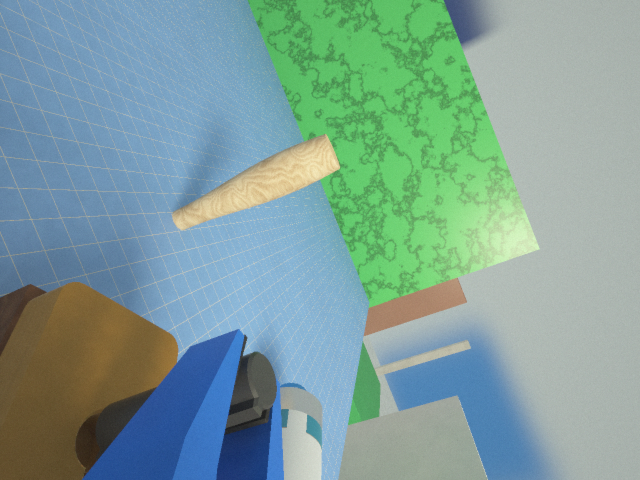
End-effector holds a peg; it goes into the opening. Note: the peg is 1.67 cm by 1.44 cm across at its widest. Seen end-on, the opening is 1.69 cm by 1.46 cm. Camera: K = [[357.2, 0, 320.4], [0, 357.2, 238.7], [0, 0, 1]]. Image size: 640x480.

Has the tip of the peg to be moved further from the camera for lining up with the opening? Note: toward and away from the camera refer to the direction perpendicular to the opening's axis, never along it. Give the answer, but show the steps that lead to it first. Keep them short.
Tip at (115, 429), opening at (101, 439)
Gap along the axis ≈ 6.2 mm
Pushed straight in, it lands at (98, 434)
Its miss has a component of 2.5 px nearer to the camera
Scale that way ≈ 3.2 px/mm
Offset = 2.5 / 3.2 = 0.8 mm
=> Yes

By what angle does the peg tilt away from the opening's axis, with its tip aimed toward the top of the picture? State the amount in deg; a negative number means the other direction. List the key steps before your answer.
Tip at (115, 429)
30 mm back along its center line: (205, 398)
If it were straight, that would be at (204, 400)
The difference has a component of 2.0 px toward the top of the picture
At about 3.99 px/mm, that's 2.0 / 3.99 = 0.5 mm
Its tail end leans asin(0.5 / 30) = 1° that way, so its tip points toward the bottom of the picture
=> -1

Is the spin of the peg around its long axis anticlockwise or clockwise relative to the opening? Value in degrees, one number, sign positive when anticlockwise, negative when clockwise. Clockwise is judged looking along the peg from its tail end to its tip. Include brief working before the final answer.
Across its tip, its midline runs from (100, 416) to (130, 441)
Matched to the opening, that would run from (96, 424) to (132, 433)
So it's rolled about 20° clockwise
=> -20

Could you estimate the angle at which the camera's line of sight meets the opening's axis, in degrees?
42°

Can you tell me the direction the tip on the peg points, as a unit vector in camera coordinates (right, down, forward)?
[-0.91, 0.37, 0.19]

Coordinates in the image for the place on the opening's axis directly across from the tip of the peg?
(118, 434)

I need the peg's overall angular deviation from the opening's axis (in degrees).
1°
